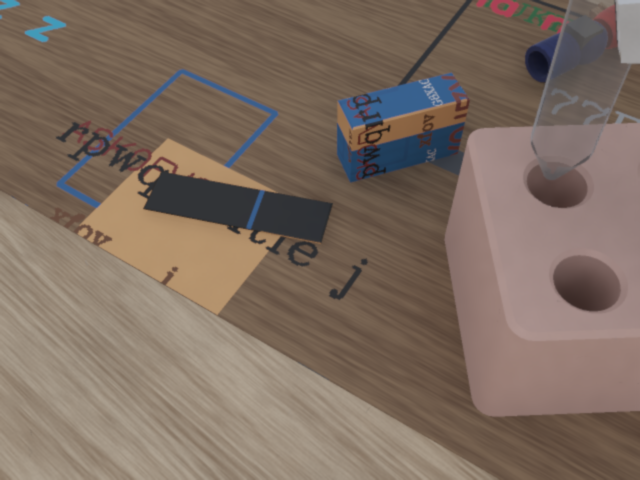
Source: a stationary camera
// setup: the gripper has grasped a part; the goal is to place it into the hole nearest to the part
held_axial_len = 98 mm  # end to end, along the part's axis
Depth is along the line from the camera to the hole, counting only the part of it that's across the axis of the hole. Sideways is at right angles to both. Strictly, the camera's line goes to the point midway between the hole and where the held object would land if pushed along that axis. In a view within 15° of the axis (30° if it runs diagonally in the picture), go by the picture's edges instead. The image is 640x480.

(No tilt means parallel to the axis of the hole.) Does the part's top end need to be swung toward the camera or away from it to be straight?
The top end needs to be swung away from the camera.

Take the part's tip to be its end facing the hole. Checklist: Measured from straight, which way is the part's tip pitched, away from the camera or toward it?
The tip is pitched 7° away from the camera.

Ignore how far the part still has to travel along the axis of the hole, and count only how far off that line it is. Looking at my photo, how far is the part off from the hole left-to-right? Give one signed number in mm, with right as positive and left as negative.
-3 mm

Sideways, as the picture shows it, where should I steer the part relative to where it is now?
Further right
